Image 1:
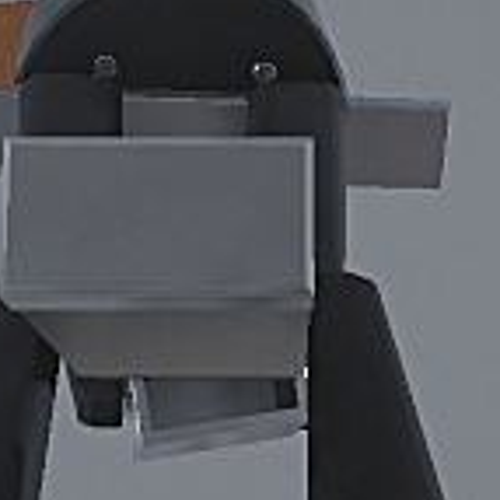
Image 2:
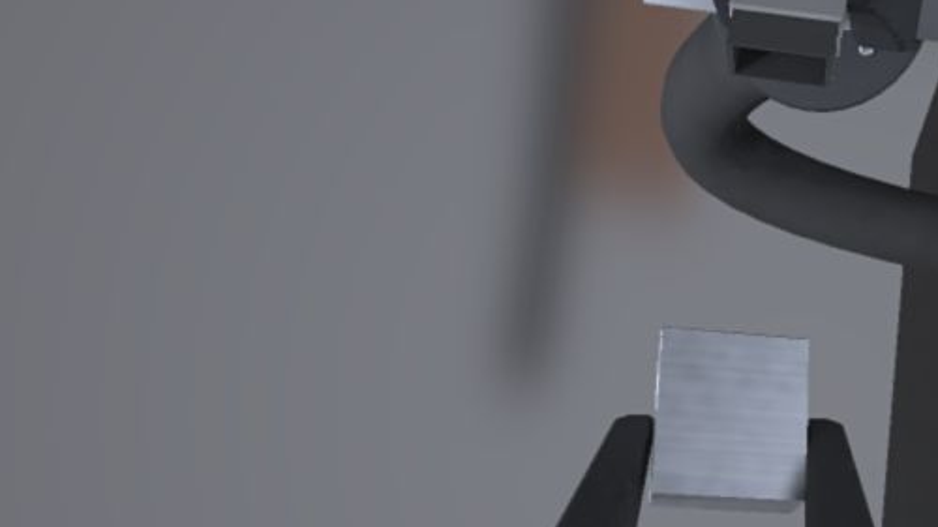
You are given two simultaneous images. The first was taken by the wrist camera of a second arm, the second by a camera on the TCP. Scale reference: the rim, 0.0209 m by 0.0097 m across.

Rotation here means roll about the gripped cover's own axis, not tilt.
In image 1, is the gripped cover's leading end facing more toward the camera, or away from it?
toward
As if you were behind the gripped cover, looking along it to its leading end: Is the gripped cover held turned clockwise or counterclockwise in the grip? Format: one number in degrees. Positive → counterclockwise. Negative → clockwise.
-10.1
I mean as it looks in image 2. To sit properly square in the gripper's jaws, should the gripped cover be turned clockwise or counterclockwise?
counterclockwise
